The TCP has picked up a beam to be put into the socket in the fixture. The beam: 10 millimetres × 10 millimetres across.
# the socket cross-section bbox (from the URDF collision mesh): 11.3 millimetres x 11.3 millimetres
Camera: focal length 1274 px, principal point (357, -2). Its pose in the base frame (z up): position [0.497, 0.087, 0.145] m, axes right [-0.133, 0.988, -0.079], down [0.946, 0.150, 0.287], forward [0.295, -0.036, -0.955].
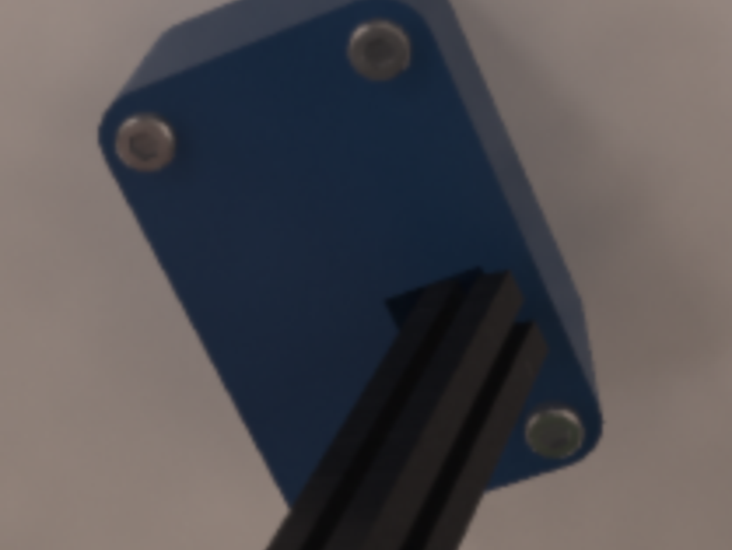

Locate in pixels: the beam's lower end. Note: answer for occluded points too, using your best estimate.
(488, 316)
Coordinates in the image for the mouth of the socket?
(451, 326)
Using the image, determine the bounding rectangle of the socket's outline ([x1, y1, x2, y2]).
[383, 265, 520, 385]
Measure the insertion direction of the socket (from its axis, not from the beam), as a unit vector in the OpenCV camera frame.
[0.08, -0.29, 0.95]
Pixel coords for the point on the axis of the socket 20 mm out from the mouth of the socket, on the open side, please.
(450, 440)
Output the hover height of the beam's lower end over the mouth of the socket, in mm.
2.4 mm
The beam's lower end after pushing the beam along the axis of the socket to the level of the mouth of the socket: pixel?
(487, 304)
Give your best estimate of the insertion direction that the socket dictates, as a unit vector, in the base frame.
[0.00, 0.00, -1.00]
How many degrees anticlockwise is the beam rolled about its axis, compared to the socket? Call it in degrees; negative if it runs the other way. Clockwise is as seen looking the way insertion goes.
2
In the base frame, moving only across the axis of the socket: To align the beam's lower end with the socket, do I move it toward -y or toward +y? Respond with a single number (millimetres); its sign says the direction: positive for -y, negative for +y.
3.3
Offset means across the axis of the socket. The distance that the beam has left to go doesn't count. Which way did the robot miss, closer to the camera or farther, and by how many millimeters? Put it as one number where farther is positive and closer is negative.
-2.7 mm
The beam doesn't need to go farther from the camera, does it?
Yes, it does.
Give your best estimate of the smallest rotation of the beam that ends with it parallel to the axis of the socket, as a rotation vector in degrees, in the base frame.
[-18, -11, 0]
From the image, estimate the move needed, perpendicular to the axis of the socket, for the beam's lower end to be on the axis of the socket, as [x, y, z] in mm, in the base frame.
[3.3, -3.3, 0.0]
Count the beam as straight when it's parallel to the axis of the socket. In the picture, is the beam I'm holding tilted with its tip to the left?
No
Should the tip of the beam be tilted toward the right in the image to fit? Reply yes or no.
no
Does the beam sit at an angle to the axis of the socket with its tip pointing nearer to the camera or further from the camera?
Nearer
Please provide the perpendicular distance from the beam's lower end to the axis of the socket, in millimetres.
4.7 mm
